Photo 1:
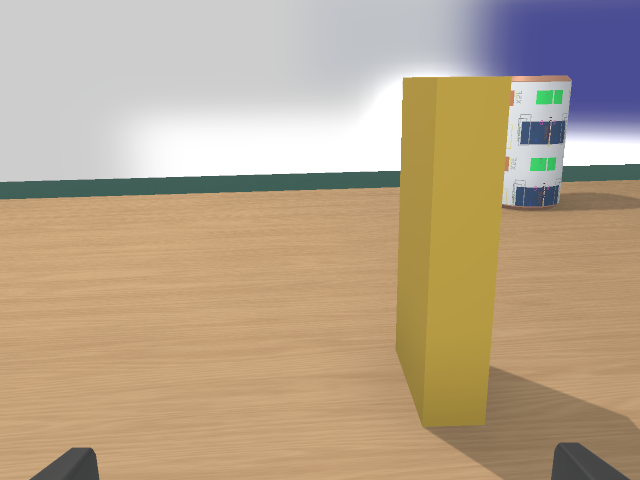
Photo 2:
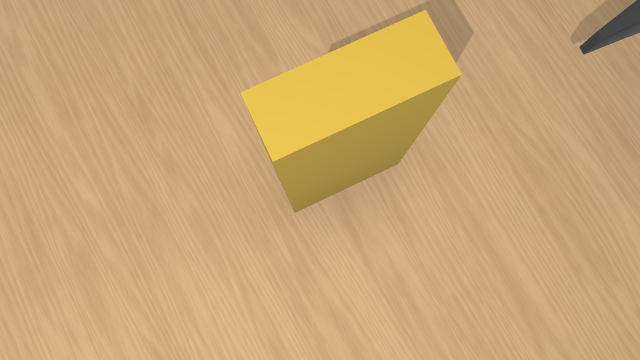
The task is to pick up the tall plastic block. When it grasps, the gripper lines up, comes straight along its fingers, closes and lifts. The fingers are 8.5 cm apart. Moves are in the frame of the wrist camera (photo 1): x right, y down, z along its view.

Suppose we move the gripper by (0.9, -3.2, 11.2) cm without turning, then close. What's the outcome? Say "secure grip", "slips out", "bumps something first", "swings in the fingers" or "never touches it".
bumps something first
